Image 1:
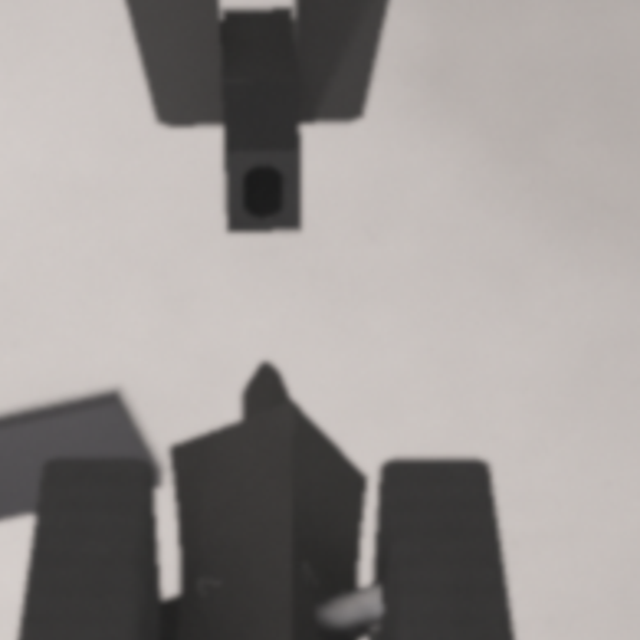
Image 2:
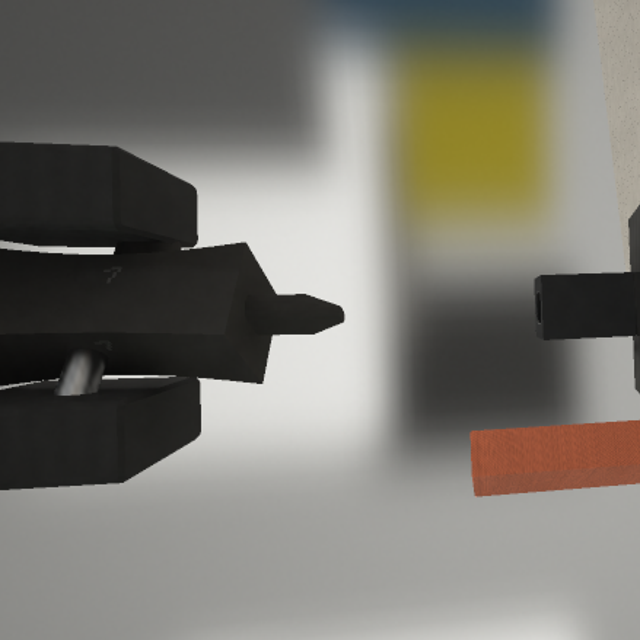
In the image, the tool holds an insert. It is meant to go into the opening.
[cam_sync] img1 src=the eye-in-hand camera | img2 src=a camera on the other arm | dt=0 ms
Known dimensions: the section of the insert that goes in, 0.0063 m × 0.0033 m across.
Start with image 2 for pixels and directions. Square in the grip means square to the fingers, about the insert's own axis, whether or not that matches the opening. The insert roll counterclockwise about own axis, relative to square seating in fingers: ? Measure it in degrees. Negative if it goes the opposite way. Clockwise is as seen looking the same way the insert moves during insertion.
+31

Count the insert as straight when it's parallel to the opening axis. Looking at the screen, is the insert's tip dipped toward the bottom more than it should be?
Yes

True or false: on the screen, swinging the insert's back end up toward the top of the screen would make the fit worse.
True

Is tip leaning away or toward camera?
toward

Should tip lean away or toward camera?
away

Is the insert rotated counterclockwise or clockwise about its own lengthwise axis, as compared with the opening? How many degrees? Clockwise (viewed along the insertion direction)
31° counterclockwise
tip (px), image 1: [269, 369]
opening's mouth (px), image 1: [263, 192]
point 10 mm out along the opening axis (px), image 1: [266, 262]
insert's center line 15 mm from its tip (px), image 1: [269, 511]
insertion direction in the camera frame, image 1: [-0.03, -0.71, 0.70]
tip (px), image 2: [342, 314]
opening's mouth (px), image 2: [538, 307]
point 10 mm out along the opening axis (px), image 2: [456, 311]
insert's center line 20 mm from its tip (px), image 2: [165, 315]
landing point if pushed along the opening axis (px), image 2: [538, 306]
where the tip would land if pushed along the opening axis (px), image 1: [262, 195]

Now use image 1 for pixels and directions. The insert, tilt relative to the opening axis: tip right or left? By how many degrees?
2° right

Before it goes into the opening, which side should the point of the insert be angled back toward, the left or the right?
It should be angled back toward the left.

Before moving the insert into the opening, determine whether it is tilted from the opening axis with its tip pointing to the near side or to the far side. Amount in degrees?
3° to the near side

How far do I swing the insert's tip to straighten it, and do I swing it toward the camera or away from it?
3°, away from the camera
